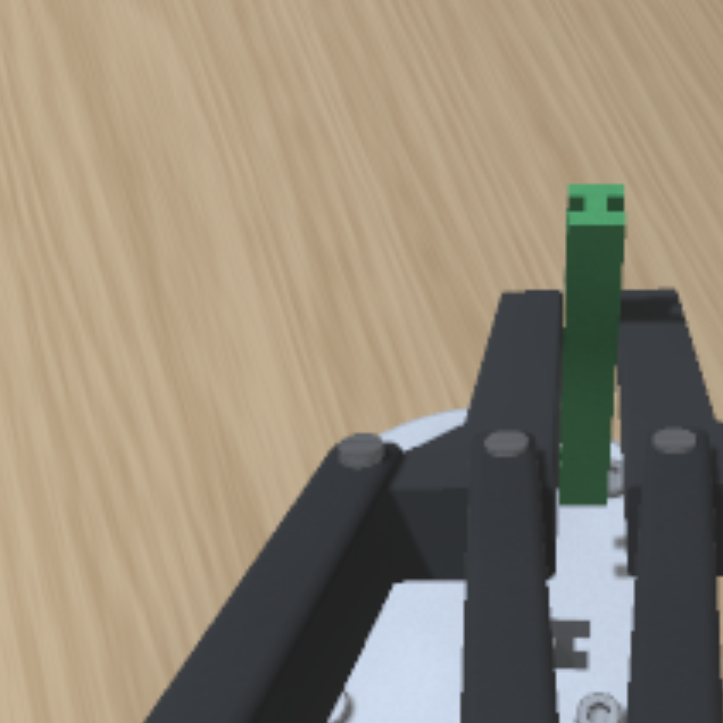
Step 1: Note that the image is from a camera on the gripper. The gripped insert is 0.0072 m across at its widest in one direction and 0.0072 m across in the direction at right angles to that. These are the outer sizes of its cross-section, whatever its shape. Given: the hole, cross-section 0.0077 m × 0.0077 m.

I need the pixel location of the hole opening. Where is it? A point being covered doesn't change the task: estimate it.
[564, 643]
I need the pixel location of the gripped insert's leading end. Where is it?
[583, 485]
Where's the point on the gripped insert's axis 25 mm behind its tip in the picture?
[587, 380]
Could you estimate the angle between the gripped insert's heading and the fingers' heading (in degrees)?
64
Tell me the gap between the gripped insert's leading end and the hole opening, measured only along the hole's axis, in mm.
20.0
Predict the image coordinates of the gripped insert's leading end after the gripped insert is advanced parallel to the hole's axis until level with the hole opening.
[583, 558]
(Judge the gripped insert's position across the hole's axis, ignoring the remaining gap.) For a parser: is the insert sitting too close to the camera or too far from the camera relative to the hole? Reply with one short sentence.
It is too far from the camera.
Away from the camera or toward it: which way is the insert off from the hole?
away
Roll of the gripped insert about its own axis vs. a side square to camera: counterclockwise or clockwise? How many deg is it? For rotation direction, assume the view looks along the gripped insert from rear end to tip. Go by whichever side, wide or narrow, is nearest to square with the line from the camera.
2° counterclockwise
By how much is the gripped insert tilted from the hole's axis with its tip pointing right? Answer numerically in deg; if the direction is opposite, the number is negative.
-2
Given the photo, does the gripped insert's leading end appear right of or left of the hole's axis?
right
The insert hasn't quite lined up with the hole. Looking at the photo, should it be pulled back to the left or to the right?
It should be pulled back to the left.
